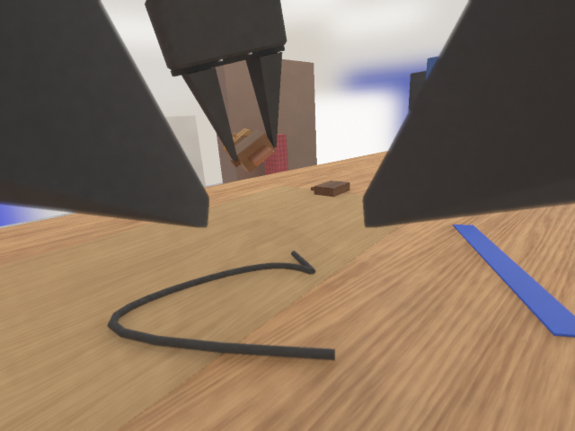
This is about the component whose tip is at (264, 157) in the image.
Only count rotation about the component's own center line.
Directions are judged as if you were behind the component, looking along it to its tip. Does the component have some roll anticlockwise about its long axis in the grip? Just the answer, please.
no
